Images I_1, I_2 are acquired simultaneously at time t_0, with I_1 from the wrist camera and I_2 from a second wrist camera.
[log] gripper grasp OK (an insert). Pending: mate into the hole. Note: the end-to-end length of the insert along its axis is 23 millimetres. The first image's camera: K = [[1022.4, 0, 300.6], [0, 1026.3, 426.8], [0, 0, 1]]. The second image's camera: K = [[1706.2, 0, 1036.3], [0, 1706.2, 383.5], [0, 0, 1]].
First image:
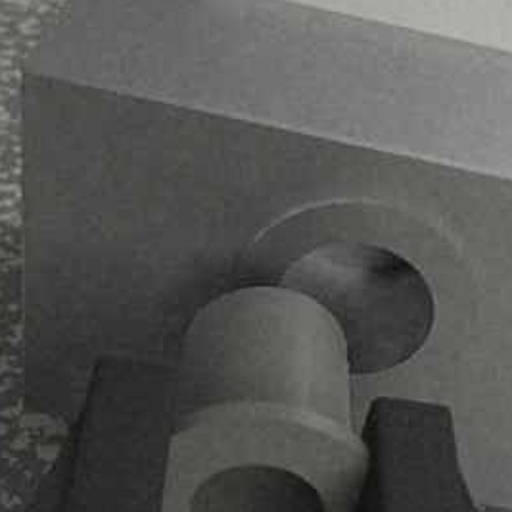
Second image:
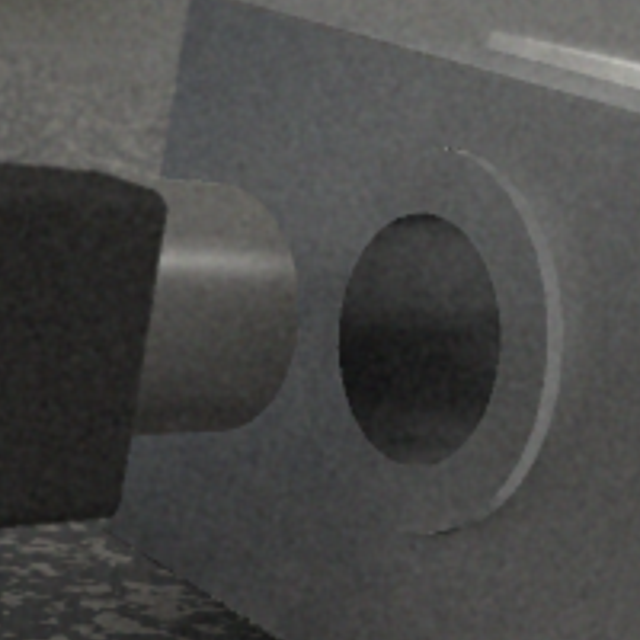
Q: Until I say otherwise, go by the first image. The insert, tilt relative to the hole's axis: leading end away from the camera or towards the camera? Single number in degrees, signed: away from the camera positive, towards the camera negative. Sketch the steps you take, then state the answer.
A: Leading end at (265,353)
20 mm back along its center line: (258,490)
If it were straight, that would be at (239,486)
The difference has a component of 1.3 px away from the camera
At about 7.36 px/mm, that's 1.3 / 7.36 = 0.2 mm
Its tail end leans asin(0.2 / 20) = 1° that way, so its leading end points towards the camera
Final answer: -1

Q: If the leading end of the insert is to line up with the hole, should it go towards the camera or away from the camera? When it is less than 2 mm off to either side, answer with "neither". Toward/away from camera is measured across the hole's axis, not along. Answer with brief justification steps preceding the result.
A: The first image: leading end at (265,353), hole at (353,312)
The second image: leading end at (215,307), hole at (416,339)
Let g be the gap along the axis, d the offset away from the first image's camera, and s the offset to the right in the first image
s ≈ -9.0 mm
In the first image it looks 5.3 mm out along the axis: 0.59 g + 0.81 d + 0.05 s = 5.3
In the second image it looks 13.4 mm out along the axis: 0.8 g + 0.1 d - 0.59 s = 13.4
Solving: g = 10.1 mm, d = -0.3 mm
Final answer: neither

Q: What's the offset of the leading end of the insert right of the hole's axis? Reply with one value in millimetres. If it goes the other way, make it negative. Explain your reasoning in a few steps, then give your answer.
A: Leading end at (265,353), hole at (353,312)
Gap along the axis ≈ 10.2 mm
Pushed straight in, it lands at (276,298)
Its miss has a component of 77.8 px left
Scale that way ≈ 8.68 px/mm
Offset = 77.8 / 8.68 = 9.0 mm
Final answer: -9.0

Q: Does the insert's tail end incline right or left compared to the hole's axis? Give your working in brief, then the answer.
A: Leading end at (265,353)
20 mm back along its center line: (258,490)
If it were straight, that would be at (239,486)
The difference has a component of 19.3 px right
At about 10.68 px/mm, that's 19.3 / 10.68 = 1.8 mm
Its tail end leans asin(1.8 / 20) = 5° that way, so its leading end points left
Final answer: right
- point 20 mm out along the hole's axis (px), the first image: (341,429)
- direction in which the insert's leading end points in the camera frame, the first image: [0.01, -0.69, 0.72]
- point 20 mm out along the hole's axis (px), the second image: (146,331)
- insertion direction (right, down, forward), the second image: [0.55, 0.01, 0.84]
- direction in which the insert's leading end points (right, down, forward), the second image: [0.47, -0.02, 0.88]
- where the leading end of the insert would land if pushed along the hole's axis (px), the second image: (342,313)
